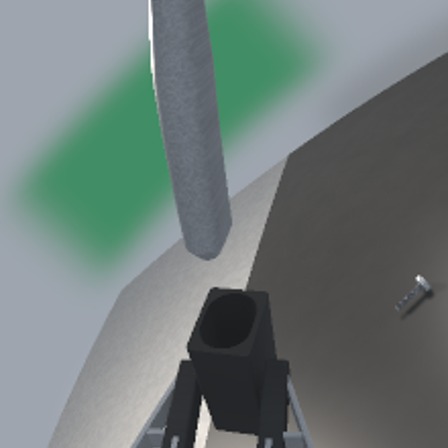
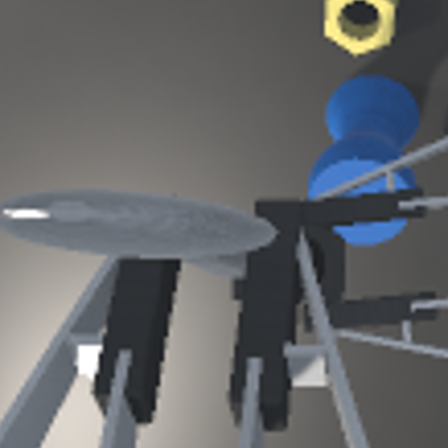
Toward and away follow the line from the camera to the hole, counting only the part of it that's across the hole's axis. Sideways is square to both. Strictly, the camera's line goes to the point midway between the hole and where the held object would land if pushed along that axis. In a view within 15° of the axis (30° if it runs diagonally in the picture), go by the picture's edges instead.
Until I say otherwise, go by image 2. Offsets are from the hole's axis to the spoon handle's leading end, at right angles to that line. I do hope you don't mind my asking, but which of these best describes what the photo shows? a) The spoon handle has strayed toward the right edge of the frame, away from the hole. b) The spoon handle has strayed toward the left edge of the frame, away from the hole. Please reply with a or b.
a
